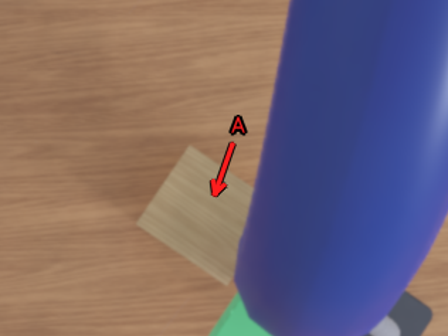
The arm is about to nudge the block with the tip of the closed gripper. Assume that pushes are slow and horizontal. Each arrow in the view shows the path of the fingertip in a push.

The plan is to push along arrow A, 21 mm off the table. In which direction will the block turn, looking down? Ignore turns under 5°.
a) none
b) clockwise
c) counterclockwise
a
